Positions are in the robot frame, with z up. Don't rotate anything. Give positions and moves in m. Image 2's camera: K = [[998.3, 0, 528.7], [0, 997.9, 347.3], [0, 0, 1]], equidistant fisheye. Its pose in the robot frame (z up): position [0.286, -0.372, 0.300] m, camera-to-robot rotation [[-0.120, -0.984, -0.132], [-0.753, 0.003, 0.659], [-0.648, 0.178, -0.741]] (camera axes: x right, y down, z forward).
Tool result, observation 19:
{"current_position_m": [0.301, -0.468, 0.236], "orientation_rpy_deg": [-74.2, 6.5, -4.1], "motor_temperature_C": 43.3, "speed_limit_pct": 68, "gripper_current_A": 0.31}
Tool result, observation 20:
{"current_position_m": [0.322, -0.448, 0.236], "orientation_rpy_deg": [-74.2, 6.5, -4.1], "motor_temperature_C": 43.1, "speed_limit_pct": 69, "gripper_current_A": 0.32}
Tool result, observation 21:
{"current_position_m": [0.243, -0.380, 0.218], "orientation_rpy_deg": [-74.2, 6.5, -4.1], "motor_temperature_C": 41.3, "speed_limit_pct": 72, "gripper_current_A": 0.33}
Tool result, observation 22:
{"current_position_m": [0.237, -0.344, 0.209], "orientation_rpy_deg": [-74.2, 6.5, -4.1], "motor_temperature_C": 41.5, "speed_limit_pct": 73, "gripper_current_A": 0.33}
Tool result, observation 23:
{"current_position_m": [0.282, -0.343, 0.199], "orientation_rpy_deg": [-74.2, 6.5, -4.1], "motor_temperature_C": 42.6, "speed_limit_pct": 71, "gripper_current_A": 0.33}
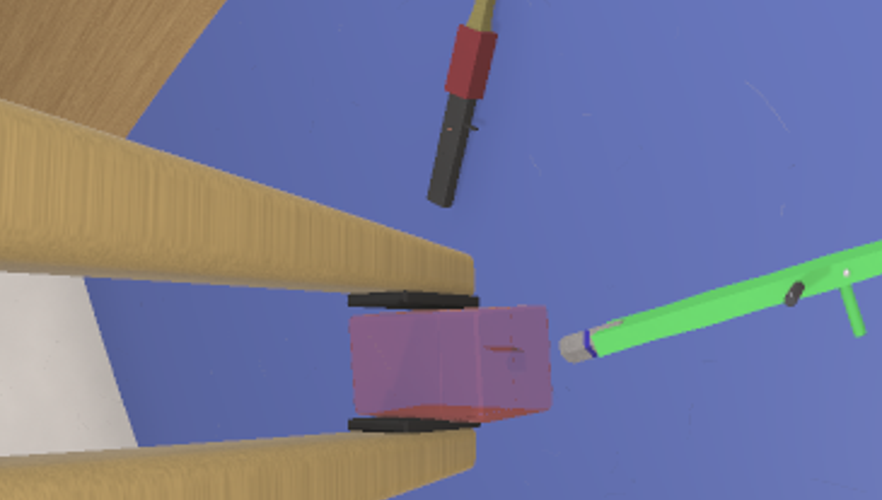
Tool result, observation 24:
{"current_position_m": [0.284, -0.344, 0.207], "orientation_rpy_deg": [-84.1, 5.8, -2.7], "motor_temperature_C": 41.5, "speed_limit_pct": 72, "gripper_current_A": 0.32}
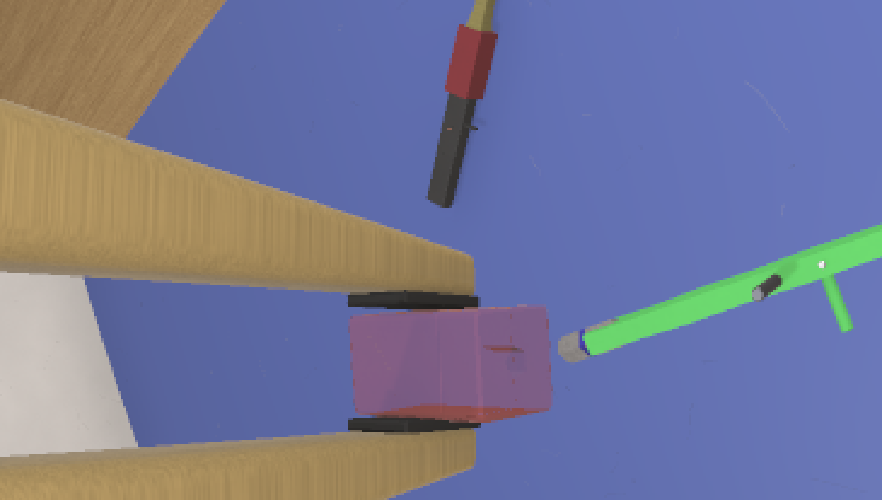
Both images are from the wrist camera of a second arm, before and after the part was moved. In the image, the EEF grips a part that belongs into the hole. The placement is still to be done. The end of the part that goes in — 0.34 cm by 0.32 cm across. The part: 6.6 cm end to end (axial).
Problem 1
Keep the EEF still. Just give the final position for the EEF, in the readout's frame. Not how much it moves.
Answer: [0.284, -0.344, 0.207]
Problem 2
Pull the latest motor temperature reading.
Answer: 41.5 C
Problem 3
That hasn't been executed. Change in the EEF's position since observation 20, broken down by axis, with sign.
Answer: [-0.038, 0.104, -0.029]
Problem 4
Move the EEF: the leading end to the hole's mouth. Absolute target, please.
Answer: [0.283, -0.336, 0.207]
